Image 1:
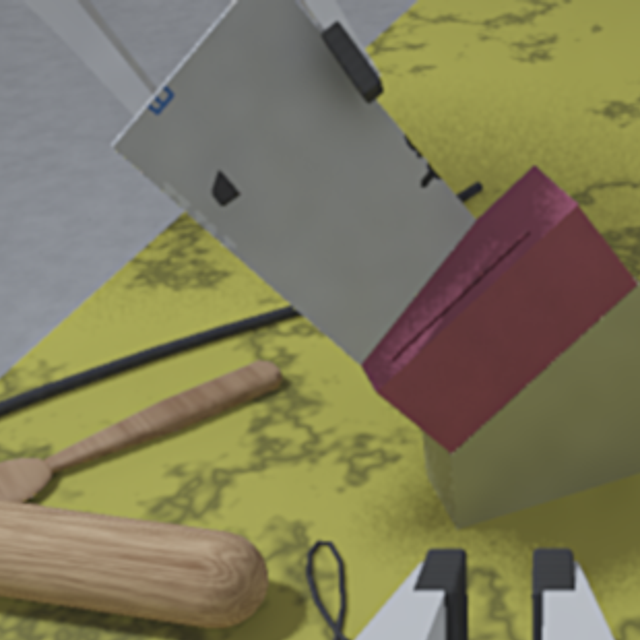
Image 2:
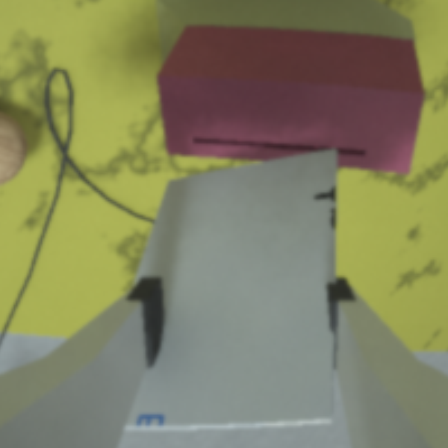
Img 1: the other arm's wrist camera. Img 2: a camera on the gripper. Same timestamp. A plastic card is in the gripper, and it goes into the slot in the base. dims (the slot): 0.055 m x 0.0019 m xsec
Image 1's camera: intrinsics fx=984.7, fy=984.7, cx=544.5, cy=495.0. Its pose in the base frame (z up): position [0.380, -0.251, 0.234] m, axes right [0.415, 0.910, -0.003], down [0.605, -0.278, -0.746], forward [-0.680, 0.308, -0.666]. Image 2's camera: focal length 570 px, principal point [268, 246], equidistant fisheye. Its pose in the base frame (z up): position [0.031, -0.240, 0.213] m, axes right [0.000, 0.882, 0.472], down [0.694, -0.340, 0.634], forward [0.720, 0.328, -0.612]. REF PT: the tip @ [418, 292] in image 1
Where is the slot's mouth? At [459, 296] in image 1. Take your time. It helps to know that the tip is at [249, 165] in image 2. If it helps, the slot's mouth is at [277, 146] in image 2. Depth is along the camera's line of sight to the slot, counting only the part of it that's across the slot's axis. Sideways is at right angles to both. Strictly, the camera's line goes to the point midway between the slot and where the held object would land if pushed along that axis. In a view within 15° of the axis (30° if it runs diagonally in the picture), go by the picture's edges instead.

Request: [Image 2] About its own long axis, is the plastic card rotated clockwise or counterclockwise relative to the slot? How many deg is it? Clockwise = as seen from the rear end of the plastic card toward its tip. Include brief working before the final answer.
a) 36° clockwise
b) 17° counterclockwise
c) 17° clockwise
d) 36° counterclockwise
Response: Across its tip, its midline runs from [173, 179] to [332, 150]
Matched to the slot, that would run from [167, 161] to [333, 170]
So it's rolled about 17° counterclockwise
=> b
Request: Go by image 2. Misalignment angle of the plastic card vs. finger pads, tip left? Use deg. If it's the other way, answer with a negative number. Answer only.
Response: -5
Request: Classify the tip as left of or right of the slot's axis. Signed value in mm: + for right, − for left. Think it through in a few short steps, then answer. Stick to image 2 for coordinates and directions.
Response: Tip at [249, 165], slot at [277, 146]
Gap along the axis ≈ 10.7 mm
Pushed straight in, it lands at [254, 144]
Its miss has a component of 23.1 px left
Scale that way ≈ 3.16 px/mm
Offset = 23.1 / 3.16 = 7.3 mm
=> -7.3
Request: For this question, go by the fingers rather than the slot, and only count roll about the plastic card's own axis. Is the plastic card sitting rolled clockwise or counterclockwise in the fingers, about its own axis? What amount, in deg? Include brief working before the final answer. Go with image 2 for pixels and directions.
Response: Across its tip, its midline runs from [173, 179] to [332, 150]
Square in the fingers, that would run from [167, 161] to [333, 170]
So it's rolled about 17° counterclockwise
=> 17° counterclockwise
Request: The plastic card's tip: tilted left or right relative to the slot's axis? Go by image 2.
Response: Left
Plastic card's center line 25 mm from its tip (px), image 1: [362, 234]
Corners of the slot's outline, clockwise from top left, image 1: [391, 357], [525, 231], [528, 234], [393, 360]
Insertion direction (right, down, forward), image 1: [0.53, 0.45, 0.72]
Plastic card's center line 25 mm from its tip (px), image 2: [238, 221]
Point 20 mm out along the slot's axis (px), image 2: [269, 186]
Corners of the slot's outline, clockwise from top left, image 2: [193, 138], [363, 151], [362, 155], [194, 143]
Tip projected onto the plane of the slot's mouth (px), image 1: [440, 313]
